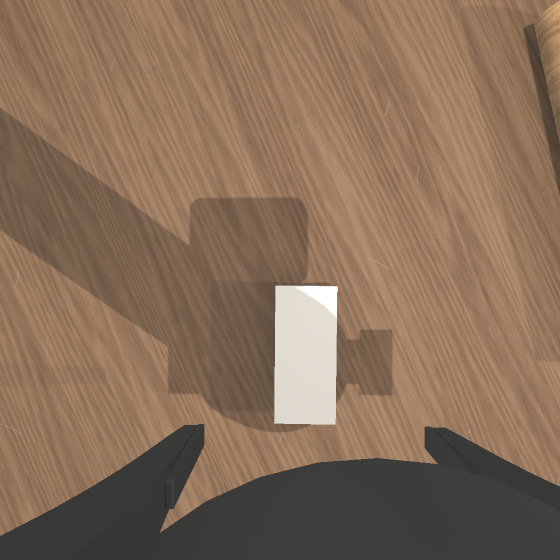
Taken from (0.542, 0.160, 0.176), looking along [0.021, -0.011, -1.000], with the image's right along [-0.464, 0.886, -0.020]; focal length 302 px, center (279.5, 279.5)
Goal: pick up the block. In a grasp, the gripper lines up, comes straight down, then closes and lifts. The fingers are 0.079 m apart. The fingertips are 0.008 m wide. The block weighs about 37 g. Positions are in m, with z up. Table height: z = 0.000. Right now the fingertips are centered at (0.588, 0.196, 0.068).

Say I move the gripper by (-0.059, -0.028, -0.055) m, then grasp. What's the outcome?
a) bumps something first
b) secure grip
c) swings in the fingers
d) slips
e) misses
e

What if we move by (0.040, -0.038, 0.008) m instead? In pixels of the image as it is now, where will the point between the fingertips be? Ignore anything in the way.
(160, 498)

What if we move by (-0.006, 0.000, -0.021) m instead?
(315, 397)

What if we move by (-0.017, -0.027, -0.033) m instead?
(272, 339)
